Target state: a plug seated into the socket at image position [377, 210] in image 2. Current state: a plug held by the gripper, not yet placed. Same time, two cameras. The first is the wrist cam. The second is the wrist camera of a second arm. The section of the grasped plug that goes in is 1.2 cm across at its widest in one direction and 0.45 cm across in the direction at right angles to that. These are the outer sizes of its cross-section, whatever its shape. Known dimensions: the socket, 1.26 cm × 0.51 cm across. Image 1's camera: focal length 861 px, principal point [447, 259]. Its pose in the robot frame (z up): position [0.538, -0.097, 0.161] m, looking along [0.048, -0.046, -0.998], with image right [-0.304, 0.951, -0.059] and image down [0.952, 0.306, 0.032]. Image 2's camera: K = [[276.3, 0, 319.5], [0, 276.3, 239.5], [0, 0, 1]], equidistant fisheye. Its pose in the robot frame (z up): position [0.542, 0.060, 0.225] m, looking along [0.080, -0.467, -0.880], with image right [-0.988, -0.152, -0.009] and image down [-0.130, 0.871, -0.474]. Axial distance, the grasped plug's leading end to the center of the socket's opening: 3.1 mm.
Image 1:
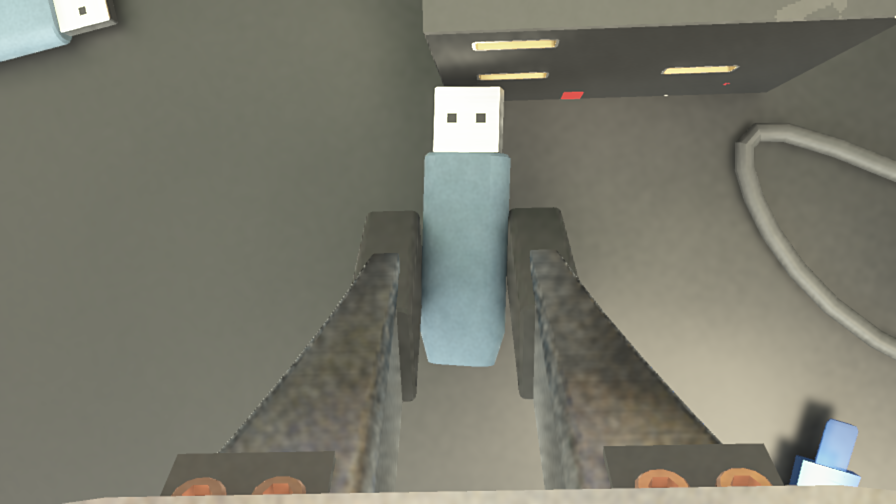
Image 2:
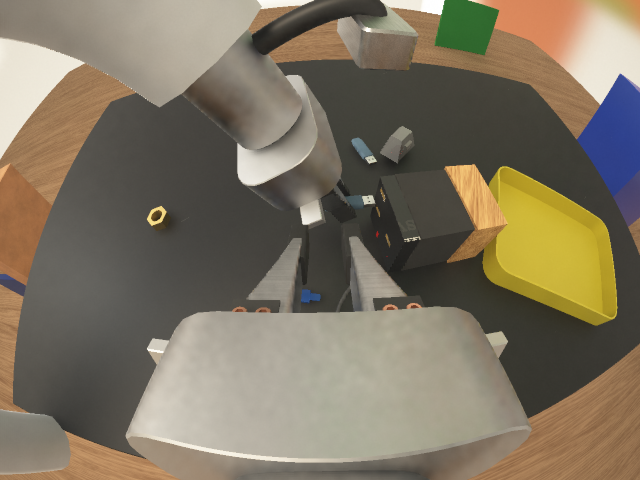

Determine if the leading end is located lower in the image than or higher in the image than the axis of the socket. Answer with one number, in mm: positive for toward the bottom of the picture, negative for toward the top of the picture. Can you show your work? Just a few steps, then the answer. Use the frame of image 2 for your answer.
Leading end at [373, 200], socket at [377, 210]
Gap along the axis ≈ 3.1 mm
Pushed straight in, it lands at [376, 200]
Its miss has a component of 10.1 px toward the top of the picture
Scale that way ≈ 0.99 px/mm
Offset = 10.1 / 0.99 = 10.2 mm
Answer: -10.2
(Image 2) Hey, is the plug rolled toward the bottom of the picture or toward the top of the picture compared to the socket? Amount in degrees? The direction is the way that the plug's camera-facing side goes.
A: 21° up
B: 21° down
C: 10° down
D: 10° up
D
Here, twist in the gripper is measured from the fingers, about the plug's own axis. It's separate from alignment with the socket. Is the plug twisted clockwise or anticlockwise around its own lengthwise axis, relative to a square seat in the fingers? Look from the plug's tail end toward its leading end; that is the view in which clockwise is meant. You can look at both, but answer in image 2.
Anticlockwise
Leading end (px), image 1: [469, 88]
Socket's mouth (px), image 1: [512, 76]
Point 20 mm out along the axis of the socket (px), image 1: [514, 182]
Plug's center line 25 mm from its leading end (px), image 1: [465, 225]
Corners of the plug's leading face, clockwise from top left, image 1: [434, 86], [500, 85], [504, 89], [440, 90]
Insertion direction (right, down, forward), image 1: [-0.02, -1.00, -0.03]
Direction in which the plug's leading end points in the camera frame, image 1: [0.03, -1.00, -0.03]
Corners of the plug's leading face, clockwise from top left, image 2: [372, 195], [375, 203], [375, 206], [372, 198]
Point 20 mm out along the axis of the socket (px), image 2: [359, 213]
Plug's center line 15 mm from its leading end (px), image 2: [359, 202]
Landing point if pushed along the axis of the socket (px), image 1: [469, 71]
